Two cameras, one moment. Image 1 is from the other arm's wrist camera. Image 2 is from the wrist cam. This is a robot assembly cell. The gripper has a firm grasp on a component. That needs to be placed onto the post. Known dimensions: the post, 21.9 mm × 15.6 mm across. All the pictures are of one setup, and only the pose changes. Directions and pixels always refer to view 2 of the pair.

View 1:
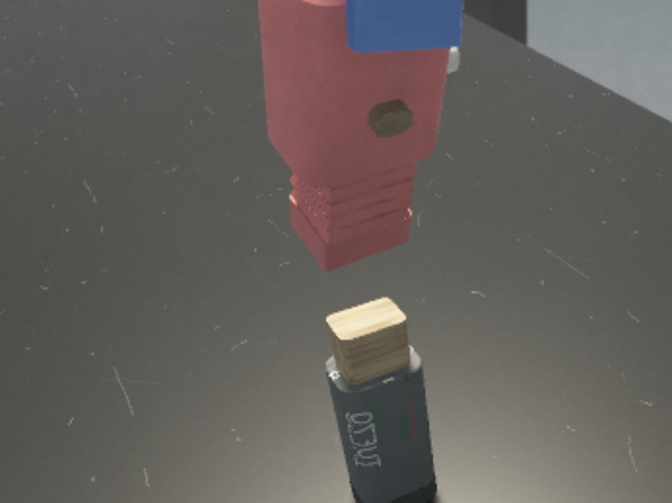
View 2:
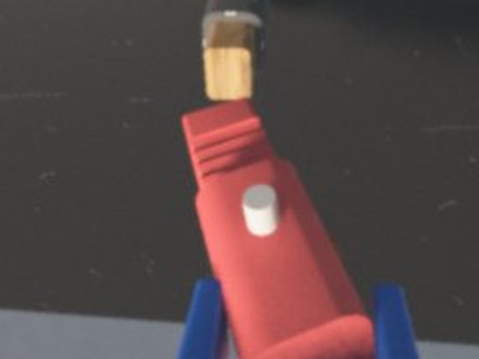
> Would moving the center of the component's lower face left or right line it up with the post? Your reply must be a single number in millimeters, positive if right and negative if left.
-2
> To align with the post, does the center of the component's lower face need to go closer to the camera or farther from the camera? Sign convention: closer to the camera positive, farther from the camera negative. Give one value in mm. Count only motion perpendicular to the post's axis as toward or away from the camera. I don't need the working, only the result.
1
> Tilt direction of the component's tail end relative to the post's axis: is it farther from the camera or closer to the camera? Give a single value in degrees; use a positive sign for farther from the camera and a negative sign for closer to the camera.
-6
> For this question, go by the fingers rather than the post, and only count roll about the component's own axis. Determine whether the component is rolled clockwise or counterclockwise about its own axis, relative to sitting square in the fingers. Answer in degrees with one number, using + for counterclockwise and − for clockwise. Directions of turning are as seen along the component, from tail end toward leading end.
7
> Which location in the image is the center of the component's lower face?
(222, 139)
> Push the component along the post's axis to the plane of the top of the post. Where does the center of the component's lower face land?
(233, 76)
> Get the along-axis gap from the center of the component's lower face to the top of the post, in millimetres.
31

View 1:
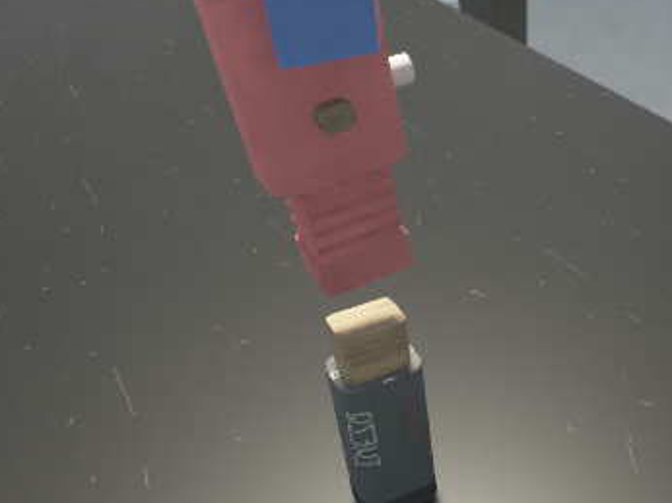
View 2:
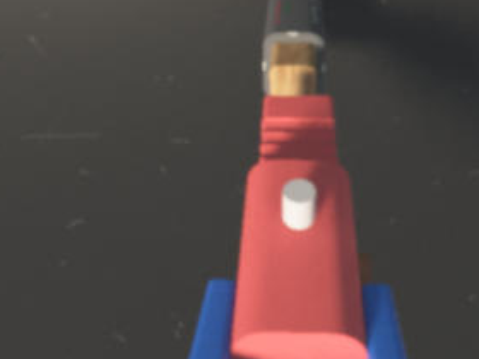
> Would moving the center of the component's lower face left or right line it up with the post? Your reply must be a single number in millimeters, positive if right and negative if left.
-2
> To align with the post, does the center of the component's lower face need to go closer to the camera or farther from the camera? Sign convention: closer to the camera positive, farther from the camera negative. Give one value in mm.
0
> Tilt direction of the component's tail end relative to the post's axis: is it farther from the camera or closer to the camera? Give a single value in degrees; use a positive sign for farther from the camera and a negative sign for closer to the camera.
5
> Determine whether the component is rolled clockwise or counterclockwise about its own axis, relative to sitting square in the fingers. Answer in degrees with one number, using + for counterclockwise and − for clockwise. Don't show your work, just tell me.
0
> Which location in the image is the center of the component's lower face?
(298, 130)
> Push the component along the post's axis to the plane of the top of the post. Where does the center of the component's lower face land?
(299, 94)
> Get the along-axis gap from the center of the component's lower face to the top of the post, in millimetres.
20

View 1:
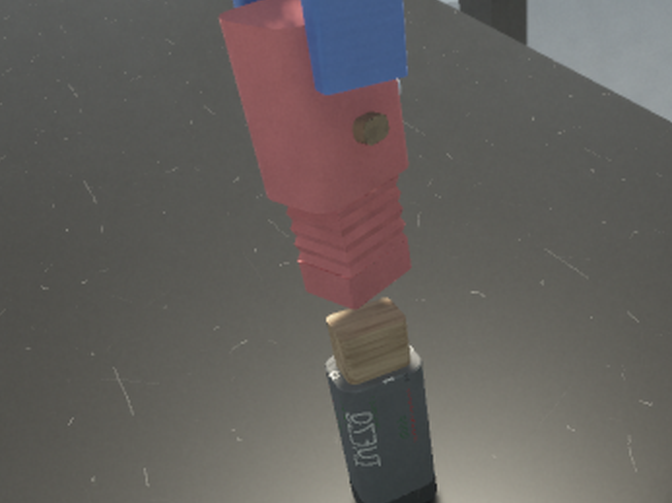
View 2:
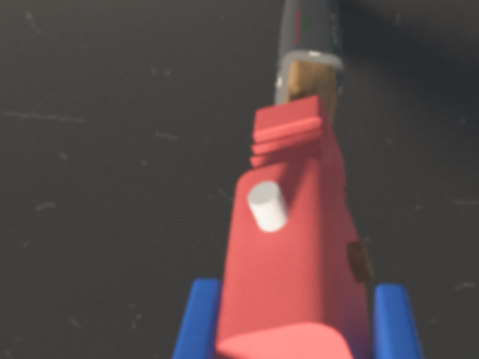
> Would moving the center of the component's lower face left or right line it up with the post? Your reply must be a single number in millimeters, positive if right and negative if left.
3
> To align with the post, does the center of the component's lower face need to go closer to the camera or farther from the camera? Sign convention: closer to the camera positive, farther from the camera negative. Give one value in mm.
-2
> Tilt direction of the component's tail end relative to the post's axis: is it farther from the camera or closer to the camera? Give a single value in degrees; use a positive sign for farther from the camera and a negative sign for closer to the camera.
2
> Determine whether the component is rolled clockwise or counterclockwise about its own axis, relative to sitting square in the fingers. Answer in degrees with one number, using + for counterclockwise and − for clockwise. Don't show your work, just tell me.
18
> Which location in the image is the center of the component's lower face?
(300, 136)
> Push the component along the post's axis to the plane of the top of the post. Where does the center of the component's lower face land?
(300, 113)
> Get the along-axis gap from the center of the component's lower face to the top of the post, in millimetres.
12
